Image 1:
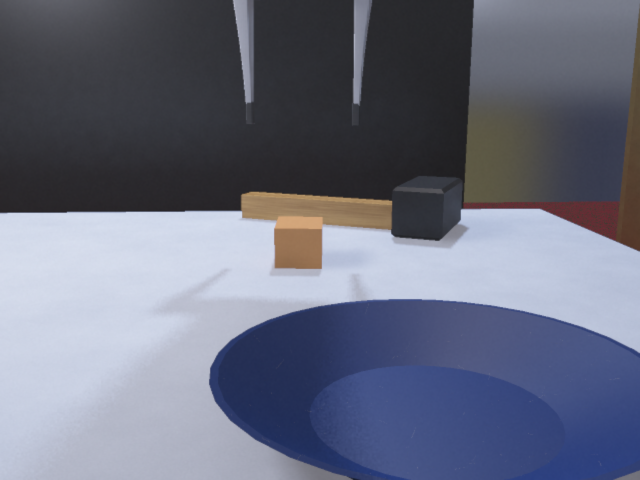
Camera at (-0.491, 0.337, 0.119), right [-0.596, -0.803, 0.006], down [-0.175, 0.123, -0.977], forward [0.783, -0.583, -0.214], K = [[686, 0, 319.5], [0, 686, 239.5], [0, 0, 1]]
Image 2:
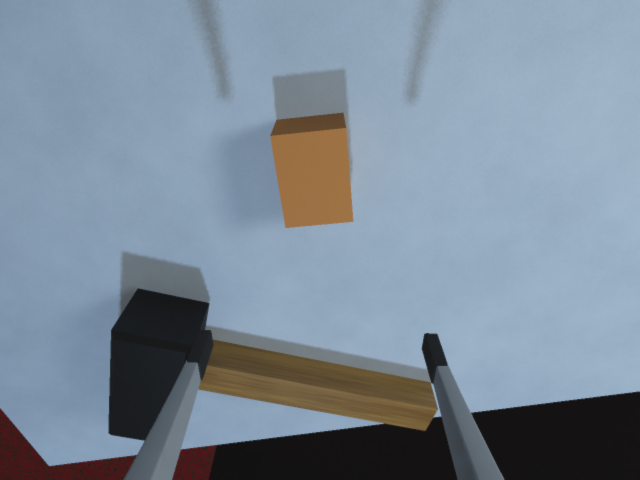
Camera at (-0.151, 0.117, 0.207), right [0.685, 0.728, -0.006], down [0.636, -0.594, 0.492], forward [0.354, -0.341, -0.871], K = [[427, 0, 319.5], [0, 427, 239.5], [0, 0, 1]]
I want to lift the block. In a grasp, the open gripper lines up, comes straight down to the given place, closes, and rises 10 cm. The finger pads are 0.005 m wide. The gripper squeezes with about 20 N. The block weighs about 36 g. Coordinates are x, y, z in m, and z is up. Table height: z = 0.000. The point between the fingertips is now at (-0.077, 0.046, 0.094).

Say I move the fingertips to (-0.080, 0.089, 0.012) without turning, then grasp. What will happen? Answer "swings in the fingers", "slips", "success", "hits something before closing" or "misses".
hits something before closing

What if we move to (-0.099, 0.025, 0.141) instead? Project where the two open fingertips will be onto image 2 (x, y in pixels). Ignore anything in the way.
(48, 461) and (341, 466)

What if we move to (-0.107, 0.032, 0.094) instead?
(117, 310) and (335, 313)

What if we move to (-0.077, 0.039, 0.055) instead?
(223, 283) and (392, 285)

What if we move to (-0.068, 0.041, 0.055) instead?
(241, 291) and (408, 294)

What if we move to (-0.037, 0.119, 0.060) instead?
(432, 237) and (619, 240)

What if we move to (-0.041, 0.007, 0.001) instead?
(253, 297) and (374, 299)

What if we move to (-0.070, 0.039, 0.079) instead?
(224, 330) and (412, 332)

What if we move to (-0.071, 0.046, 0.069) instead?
(238, 303) and (419, 306)
